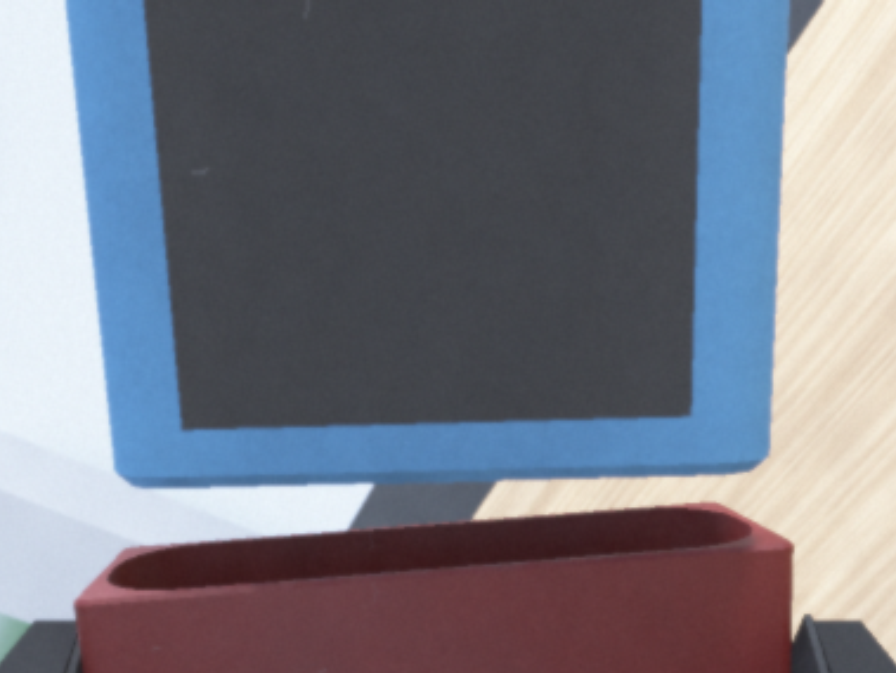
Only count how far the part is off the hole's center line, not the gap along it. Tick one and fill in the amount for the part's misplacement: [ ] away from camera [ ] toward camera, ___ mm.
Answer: Toward camera, 3 mm
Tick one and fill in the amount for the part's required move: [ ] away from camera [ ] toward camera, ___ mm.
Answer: Away from camera, 3 mm
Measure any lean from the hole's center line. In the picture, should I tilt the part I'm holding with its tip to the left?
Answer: No
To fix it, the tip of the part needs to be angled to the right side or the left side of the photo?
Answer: It needs to be angled to the right side.
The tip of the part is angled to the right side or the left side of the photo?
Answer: It is angled to the left side.
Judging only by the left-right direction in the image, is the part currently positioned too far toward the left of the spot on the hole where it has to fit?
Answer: No
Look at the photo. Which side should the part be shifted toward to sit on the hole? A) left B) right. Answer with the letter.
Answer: A
